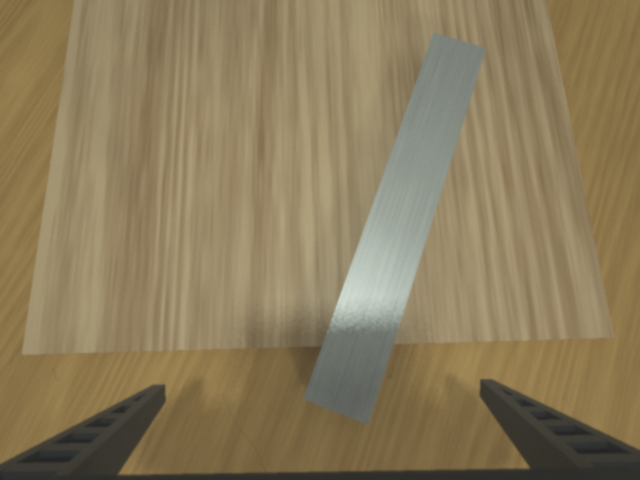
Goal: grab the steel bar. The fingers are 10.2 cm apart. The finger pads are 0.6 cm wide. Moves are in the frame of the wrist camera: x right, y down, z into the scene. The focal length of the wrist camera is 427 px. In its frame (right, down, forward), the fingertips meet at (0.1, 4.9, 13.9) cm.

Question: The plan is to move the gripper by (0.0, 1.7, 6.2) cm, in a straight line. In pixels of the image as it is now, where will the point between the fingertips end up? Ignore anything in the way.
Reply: (322, 379)

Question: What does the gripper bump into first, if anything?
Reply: The table

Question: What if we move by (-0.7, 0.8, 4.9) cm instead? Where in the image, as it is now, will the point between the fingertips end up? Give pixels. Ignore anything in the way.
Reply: (305, 368)

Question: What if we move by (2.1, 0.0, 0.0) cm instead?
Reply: (388, 390)

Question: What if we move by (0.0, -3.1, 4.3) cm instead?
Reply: (322, 282)

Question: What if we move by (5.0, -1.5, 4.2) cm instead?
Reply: (441, 319)

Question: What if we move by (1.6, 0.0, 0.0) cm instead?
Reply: (371, 390)

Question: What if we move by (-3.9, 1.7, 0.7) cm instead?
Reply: (207, 434)

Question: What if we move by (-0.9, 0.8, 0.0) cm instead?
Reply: (294, 414)
